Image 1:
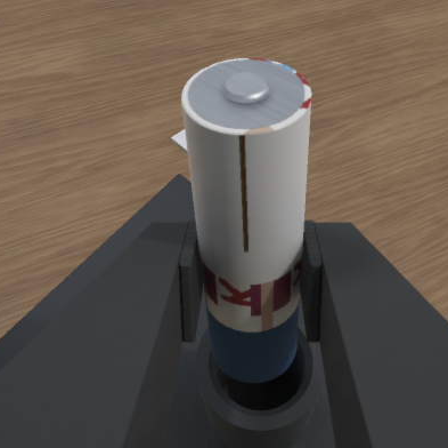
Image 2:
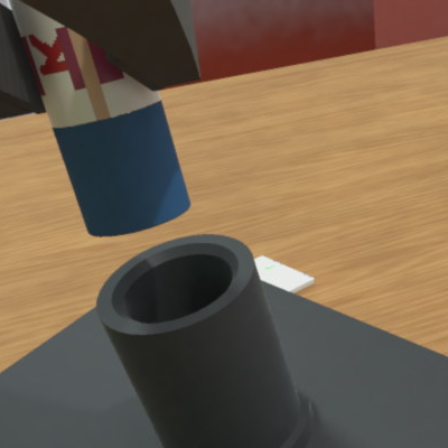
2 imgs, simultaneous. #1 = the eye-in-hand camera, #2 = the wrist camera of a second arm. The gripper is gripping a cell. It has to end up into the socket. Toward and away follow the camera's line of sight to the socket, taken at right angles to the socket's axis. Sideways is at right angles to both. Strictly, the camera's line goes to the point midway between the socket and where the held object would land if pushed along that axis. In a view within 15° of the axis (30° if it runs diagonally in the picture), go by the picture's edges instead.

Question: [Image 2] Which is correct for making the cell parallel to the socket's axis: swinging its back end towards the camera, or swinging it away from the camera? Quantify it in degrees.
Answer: Towards, 13°

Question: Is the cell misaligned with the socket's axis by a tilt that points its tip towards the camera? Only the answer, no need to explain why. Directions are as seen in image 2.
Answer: Yes

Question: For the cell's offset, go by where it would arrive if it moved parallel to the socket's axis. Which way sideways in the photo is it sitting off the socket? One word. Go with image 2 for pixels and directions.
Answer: left

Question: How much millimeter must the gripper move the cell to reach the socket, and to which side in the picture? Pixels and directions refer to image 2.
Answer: 1.6 mm to the right

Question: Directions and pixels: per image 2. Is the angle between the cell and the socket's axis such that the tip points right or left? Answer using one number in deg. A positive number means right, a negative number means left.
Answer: -5
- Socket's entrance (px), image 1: [260, 361]
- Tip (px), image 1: [253, 344]
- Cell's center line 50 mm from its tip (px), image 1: [248, 170]
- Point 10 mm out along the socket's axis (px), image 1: [261, 348]
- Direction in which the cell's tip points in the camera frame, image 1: [0.01, 0.72, 0.69]
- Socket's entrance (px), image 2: [175, 280]
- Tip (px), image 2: [140, 219]
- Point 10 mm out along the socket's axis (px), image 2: [156, 235]
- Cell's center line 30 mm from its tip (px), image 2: [85, 42]
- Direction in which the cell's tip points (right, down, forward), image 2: [0.21, 0.90, 0.38]
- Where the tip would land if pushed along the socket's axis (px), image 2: [166, 283]
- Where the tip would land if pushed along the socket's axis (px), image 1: [254, 363]

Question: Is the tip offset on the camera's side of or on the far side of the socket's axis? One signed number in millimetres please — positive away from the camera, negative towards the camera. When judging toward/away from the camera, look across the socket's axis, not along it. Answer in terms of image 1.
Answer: -0.4

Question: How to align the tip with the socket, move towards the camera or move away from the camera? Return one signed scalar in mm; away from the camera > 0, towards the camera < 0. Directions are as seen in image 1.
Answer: 0.4
